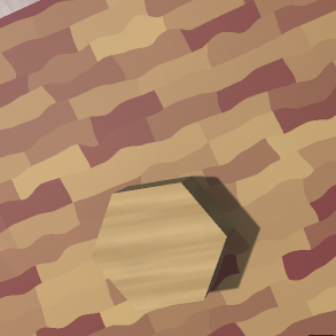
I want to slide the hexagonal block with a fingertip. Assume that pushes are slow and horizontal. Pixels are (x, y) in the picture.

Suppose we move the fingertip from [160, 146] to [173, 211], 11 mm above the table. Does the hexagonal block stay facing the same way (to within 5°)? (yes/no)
no
